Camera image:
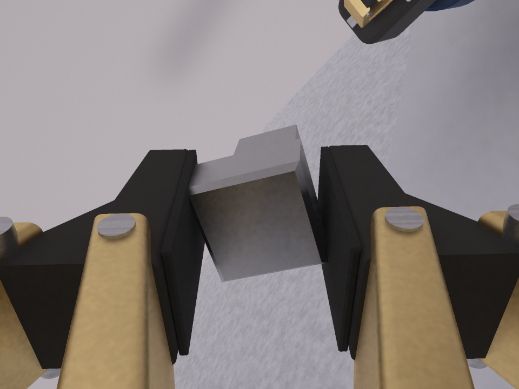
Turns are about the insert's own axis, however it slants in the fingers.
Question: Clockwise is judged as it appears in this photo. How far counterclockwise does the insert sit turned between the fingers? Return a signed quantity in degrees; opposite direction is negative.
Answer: 16
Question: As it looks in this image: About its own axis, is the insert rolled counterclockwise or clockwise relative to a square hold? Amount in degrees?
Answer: counterclockwise, 16°
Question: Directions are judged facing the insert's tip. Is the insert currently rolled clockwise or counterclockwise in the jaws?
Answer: clockwise
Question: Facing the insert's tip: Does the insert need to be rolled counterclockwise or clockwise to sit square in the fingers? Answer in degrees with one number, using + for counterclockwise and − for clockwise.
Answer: 16
